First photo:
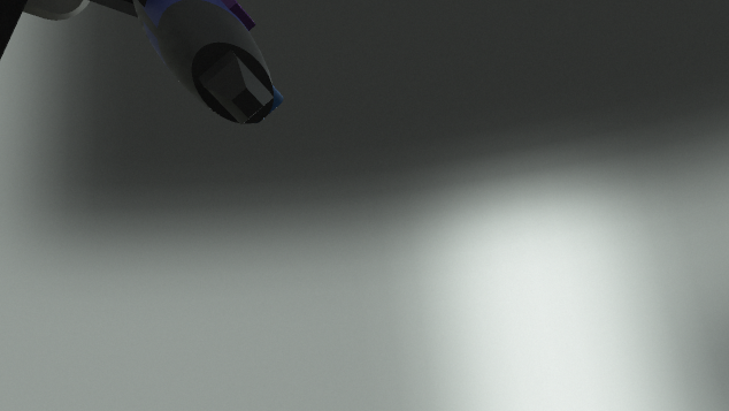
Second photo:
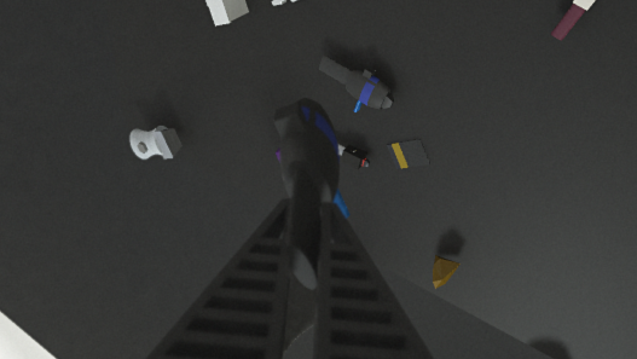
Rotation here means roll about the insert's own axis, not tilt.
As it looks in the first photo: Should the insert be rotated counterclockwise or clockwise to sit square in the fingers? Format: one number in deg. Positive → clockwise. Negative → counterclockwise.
-24.9
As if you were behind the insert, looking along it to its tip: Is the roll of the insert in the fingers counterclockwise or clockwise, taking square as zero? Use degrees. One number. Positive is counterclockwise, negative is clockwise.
24.9
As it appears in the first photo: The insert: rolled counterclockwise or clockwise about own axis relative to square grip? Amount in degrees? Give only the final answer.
24.9° clockwise
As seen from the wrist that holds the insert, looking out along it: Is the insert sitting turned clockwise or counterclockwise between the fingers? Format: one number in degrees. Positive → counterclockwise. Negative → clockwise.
24.9
